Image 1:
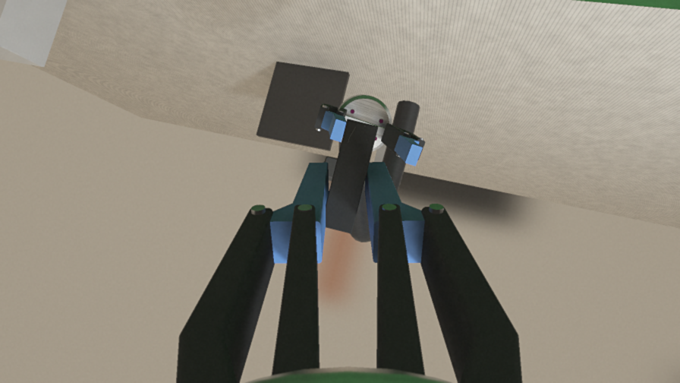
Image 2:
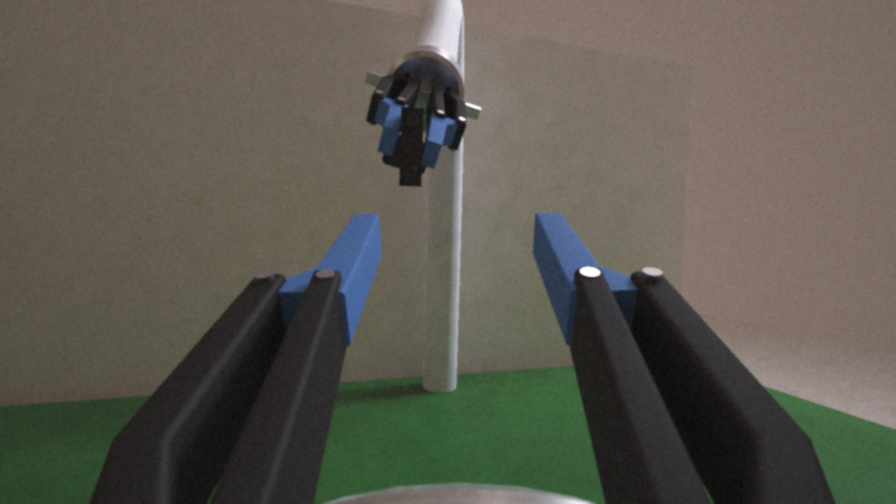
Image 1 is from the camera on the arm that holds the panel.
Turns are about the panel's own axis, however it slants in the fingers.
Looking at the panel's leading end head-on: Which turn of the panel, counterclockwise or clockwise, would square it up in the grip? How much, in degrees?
14 degrees clockwise

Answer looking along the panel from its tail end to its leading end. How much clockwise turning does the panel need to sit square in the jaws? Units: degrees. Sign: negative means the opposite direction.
-14

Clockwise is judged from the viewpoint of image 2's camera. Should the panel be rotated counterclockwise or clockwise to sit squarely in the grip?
clockwise

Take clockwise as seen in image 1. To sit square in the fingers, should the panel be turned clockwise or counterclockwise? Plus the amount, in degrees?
14 degrees counterclockwise
